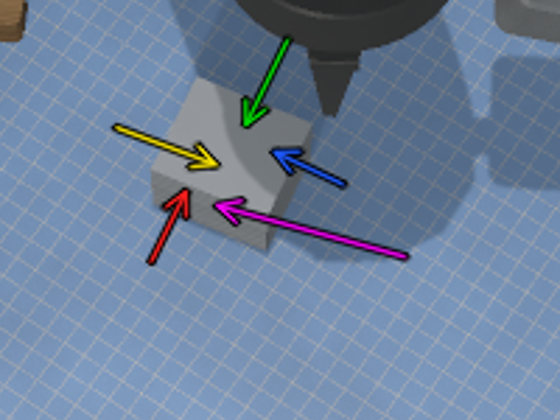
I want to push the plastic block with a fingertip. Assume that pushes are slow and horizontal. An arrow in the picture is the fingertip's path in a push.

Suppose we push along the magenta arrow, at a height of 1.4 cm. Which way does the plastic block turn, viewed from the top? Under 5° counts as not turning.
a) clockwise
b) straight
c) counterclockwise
a

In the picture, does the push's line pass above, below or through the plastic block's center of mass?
Below it

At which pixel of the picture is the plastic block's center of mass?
[231, 164]

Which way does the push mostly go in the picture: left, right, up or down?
left

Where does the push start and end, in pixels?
From [405, 256] to [217, 205]
